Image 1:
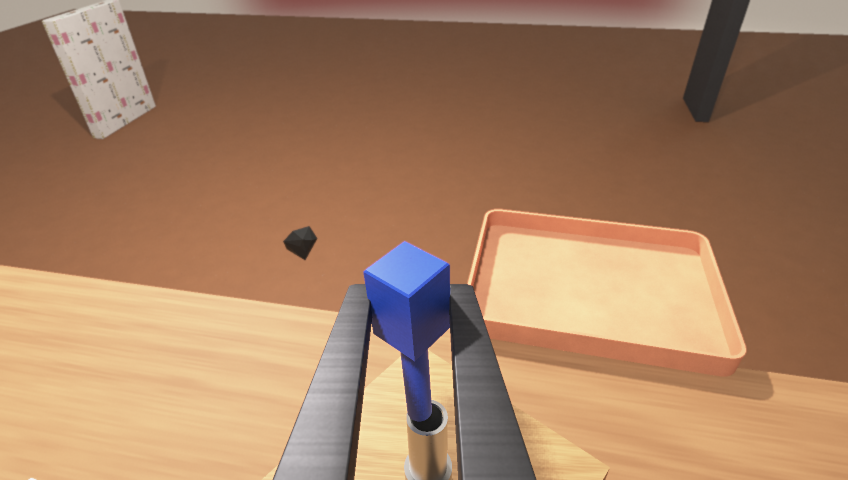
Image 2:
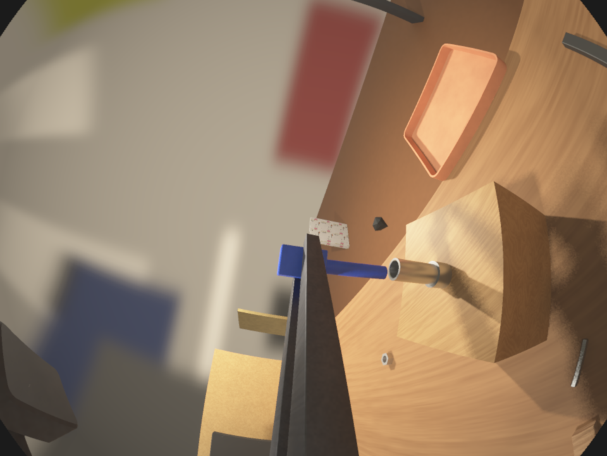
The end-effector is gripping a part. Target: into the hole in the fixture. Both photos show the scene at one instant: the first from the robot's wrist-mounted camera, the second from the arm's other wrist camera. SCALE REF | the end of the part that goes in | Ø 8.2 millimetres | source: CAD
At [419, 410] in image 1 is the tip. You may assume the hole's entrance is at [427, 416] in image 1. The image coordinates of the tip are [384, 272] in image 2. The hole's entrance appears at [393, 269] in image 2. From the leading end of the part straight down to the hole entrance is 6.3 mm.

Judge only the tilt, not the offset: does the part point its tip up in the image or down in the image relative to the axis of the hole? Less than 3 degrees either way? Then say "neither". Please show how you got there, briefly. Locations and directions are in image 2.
Tip at [384, 272]
50 mm back along its center line: [302, 263]
If it were straight, that would be at [303, 260]
The difference has a component of 3.5 px down in the image
At about 1.83 px/mm, that's 3.5 / 1.83 = 1.9 mm
Its rear end leans asin(1.9 / 50) = 2° that way, so its tip points up in the image
Final answer: neither
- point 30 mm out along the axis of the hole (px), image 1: [425, 358]
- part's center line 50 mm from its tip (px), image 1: [409, 302]
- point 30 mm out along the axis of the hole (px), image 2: [349, 262]
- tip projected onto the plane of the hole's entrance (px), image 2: [392, 273]
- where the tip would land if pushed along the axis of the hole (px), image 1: [420, 421]
